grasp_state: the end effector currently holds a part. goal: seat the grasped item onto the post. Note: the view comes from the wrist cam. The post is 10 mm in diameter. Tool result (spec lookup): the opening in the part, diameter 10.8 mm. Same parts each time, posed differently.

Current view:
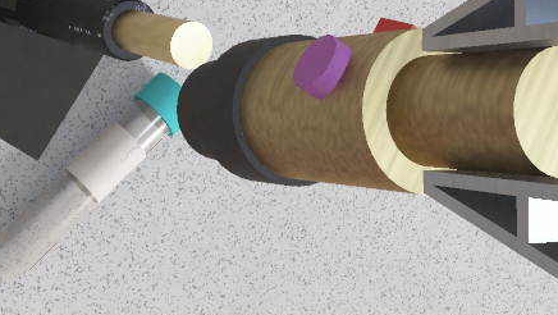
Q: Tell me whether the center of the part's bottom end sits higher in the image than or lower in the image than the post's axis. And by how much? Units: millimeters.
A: lower, 10.7 mm
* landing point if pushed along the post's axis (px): (179, 95)

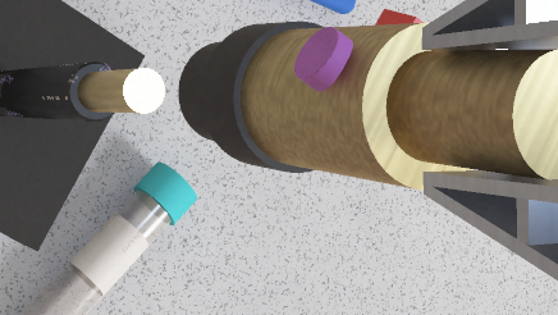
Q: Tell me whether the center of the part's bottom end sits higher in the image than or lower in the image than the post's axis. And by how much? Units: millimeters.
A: lower, 0.5 mm
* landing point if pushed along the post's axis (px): (161, 92)

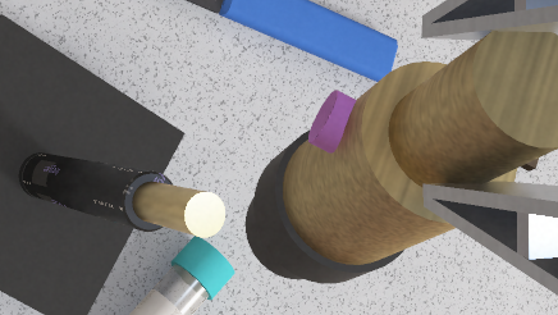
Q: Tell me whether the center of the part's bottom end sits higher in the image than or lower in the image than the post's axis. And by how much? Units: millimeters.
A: higher, 1.2 mm
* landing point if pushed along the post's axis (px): (224, 213)
